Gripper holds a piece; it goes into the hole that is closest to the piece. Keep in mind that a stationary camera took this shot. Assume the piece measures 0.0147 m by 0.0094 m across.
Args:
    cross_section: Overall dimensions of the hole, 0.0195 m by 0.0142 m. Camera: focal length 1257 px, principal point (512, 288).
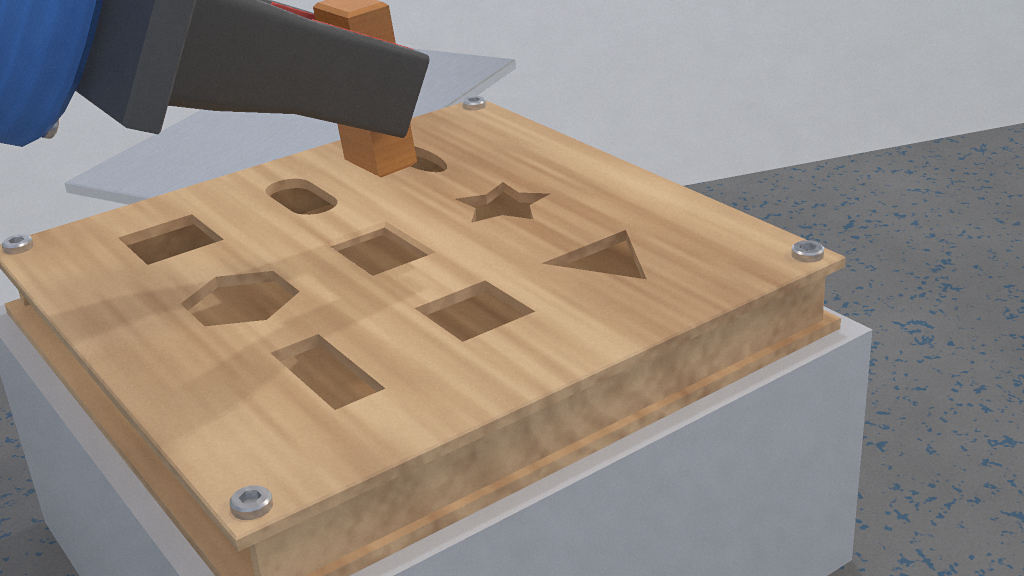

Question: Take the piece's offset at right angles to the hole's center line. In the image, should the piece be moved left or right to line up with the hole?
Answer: Left

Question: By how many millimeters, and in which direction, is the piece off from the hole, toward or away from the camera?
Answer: 3 mm toward the camera

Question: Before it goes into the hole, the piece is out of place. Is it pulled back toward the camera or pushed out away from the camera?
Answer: Pulled back

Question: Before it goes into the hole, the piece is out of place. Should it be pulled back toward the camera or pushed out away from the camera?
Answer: Pushed out

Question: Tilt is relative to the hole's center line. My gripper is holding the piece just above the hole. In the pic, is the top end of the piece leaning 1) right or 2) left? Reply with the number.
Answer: 2

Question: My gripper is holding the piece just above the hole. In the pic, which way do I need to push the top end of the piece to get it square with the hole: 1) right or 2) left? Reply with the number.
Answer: 1
